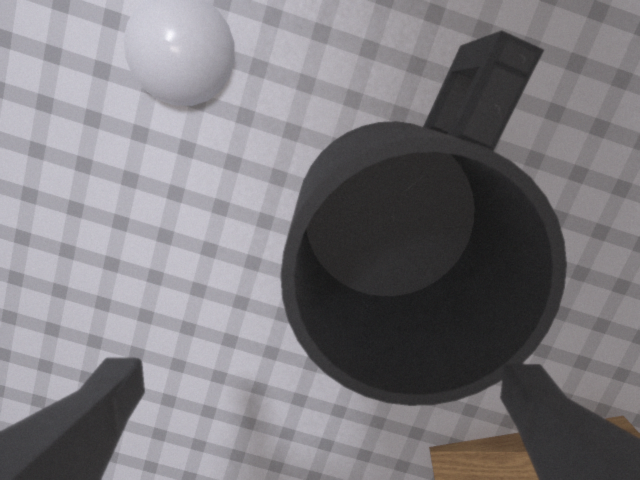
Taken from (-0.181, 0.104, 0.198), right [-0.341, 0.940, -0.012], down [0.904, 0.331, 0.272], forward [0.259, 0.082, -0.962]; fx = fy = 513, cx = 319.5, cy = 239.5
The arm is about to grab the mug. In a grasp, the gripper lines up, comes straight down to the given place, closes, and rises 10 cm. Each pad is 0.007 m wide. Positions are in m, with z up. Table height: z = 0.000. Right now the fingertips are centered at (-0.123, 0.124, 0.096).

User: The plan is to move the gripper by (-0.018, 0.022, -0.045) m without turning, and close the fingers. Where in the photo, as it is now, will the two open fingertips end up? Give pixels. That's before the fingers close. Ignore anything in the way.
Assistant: (281, 269) and (545, 273)

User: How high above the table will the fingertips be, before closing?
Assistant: 0.051 m

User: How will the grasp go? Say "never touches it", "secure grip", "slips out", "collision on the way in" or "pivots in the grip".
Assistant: secure grip

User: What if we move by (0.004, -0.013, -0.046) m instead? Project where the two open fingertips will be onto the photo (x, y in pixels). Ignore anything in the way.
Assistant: (150, 296) and (408, 300)

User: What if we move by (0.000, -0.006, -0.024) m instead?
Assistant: (151, 321) and (449, 326)

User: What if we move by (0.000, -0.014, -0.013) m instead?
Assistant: (106, 330) and (431, 335)

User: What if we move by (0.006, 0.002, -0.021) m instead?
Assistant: (172, 357) and (472, 362)

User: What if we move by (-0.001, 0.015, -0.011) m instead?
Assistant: (219, 369) and (542, 374)

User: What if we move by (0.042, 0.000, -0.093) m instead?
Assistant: (194, 342) and (385, 345)

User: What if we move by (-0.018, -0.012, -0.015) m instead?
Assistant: (137, 265) and (468, 270)
